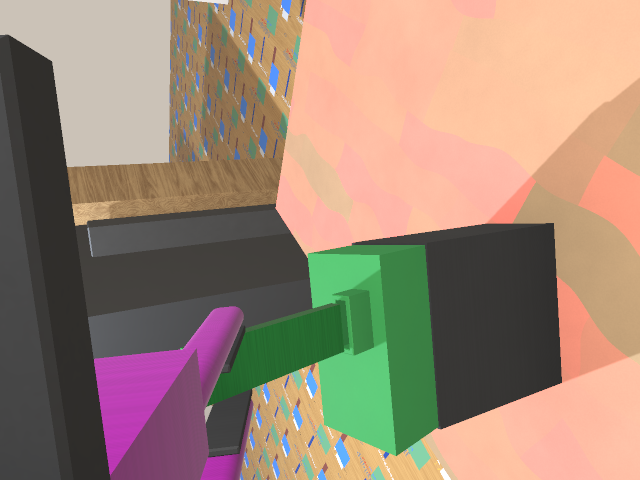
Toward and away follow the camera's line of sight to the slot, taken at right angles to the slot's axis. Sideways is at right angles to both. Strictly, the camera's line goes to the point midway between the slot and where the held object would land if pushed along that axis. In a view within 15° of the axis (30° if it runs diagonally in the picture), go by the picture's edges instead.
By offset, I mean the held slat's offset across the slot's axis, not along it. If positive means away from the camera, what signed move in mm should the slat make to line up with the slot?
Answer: -1.1 mm
